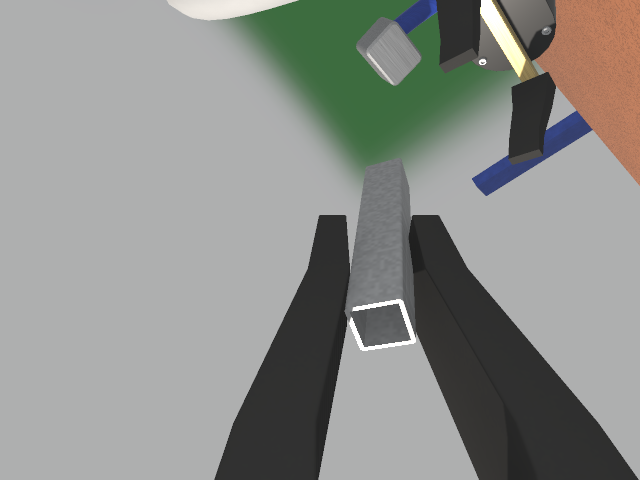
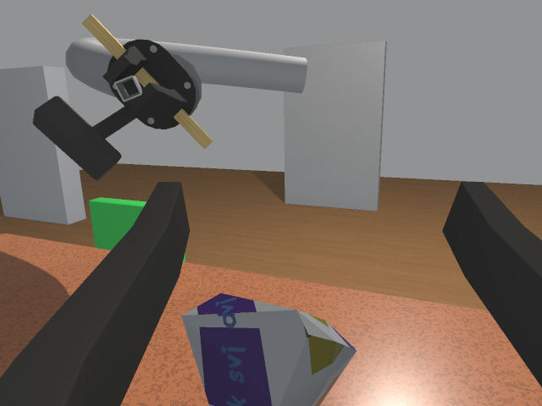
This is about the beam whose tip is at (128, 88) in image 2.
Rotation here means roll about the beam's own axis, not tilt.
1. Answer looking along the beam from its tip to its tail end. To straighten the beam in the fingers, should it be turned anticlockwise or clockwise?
Anticlockwise
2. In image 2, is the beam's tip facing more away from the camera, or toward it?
Toward
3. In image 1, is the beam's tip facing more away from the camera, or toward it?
Away
